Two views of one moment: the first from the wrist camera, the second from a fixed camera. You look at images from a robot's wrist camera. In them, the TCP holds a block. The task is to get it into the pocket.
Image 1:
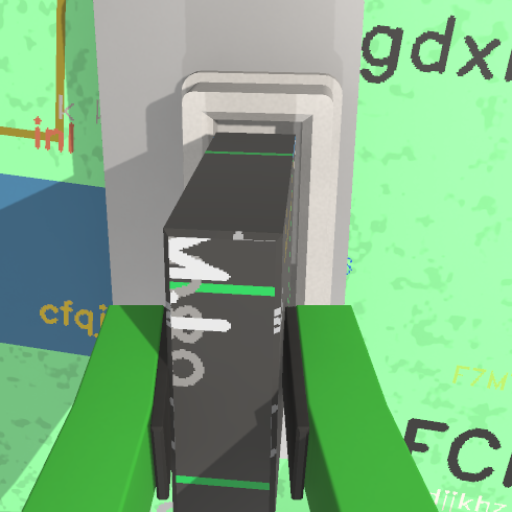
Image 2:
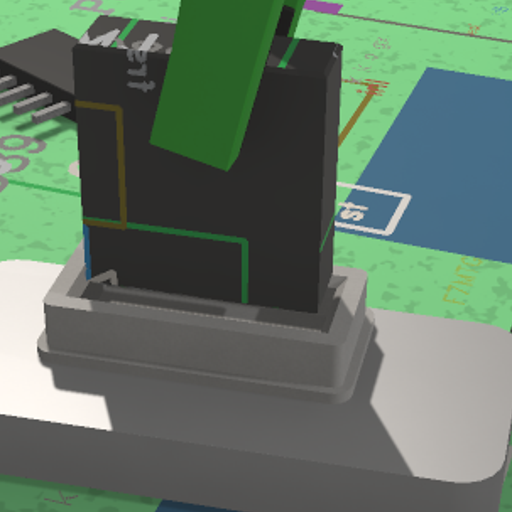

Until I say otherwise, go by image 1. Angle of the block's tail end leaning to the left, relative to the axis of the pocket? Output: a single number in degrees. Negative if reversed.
0.0
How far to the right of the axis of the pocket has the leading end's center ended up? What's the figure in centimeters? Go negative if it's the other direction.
0.01
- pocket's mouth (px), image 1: (254, 241)
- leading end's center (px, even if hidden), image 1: (254, 246)
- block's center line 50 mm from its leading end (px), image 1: (225, 380)
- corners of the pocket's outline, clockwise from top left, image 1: (211, 121), (302, 124), (293, 349), (213, 344)
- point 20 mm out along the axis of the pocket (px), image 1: (245, 283)
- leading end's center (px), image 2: (210, 280)
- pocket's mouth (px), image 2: (209, 286)
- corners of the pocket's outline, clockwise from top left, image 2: (104, 248), (337, 280), (320, 326), (77, 292)
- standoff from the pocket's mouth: 0.15 cm
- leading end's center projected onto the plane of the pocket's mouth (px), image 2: (210, 286)
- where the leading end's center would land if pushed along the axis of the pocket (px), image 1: (255, 243)
